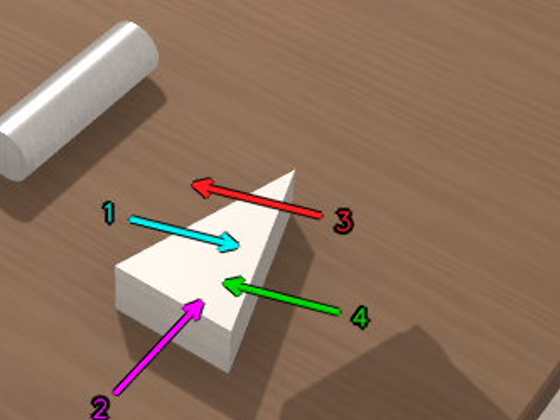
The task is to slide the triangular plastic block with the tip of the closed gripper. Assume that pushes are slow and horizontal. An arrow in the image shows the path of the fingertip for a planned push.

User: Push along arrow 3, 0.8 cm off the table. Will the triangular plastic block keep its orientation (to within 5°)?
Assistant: No.
